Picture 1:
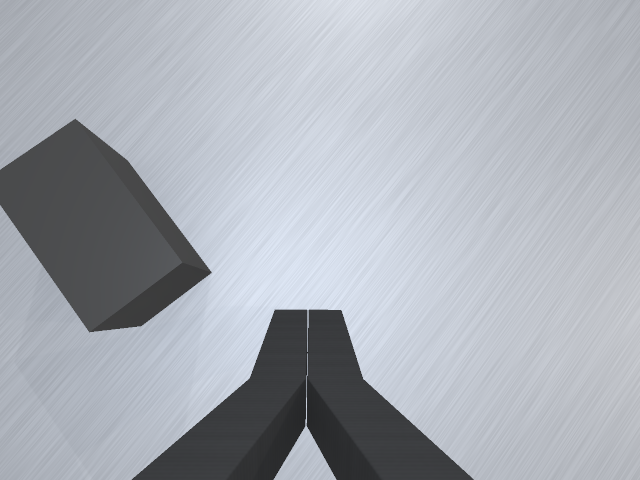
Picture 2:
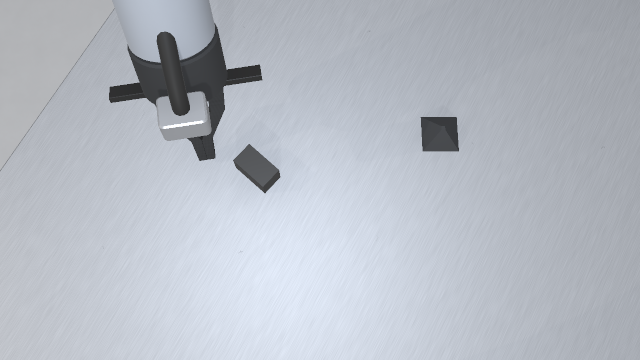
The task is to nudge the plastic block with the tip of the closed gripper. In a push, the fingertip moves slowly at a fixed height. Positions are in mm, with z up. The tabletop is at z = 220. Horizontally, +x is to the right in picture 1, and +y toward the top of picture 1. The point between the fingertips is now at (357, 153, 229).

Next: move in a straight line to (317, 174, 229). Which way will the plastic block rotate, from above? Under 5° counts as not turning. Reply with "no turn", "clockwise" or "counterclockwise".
counterclockwise
